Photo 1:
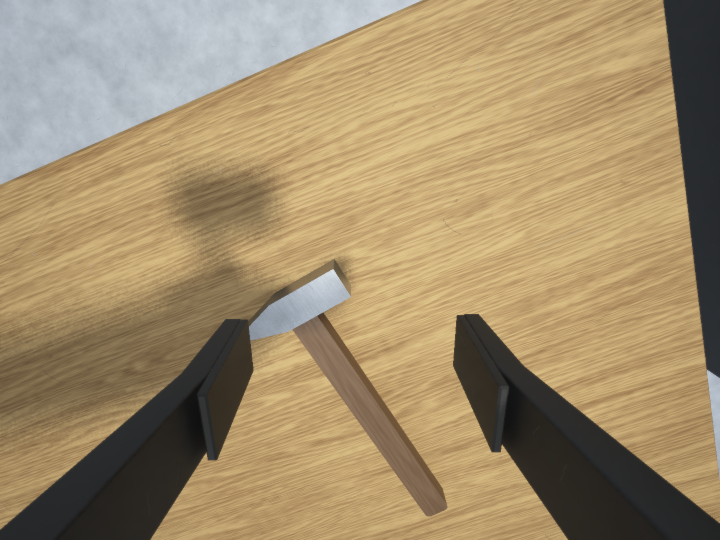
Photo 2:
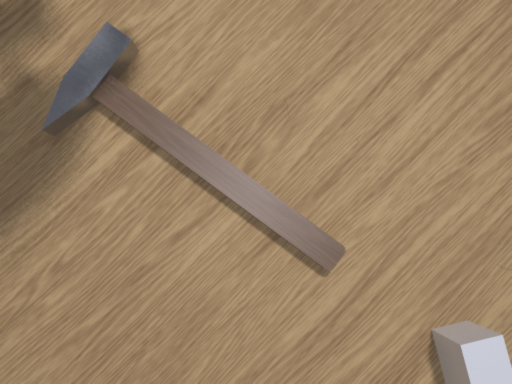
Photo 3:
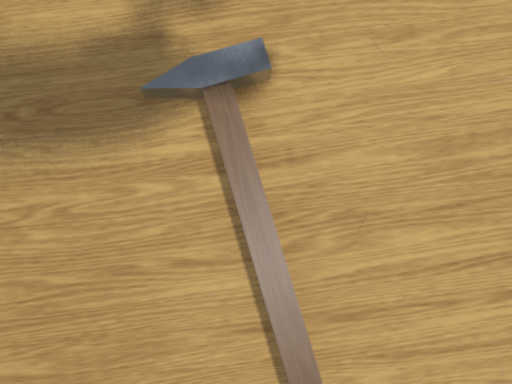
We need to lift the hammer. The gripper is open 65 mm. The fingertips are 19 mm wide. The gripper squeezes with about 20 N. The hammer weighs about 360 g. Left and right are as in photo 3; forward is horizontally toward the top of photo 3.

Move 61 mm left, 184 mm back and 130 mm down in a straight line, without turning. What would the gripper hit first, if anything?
Nothing
